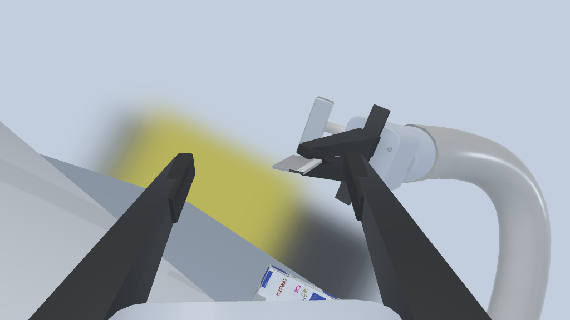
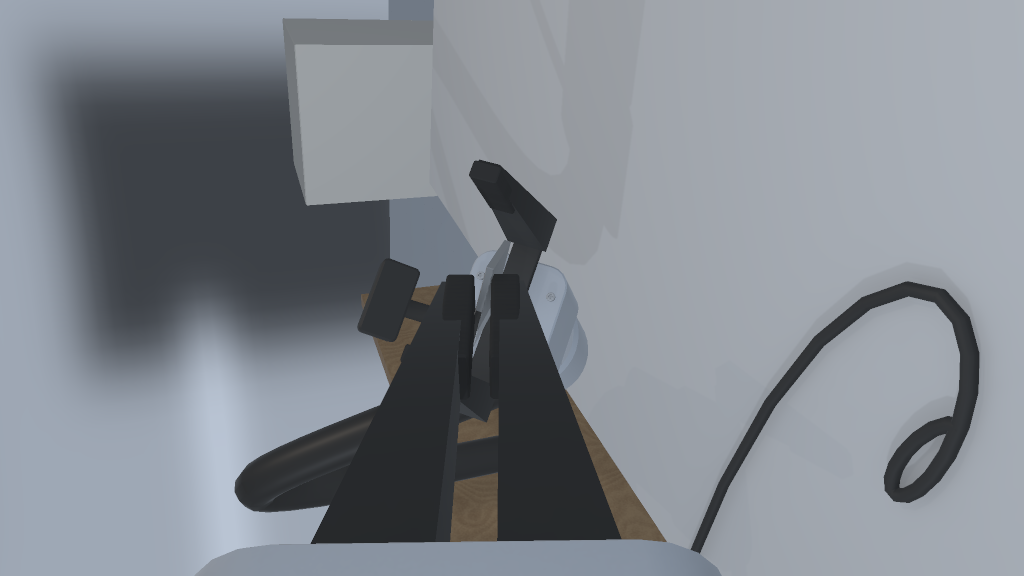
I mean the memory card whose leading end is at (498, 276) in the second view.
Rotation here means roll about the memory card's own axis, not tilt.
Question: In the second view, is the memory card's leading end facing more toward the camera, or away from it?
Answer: away
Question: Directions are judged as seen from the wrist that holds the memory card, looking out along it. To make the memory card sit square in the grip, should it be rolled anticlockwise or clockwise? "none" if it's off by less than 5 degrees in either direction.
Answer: anticlockwise
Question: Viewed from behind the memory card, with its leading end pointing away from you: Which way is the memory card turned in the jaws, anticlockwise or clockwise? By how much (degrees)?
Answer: 15 degrees clockwise
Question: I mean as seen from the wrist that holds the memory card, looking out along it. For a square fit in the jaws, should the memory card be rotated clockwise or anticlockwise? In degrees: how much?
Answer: 15 degrees anticlockwise
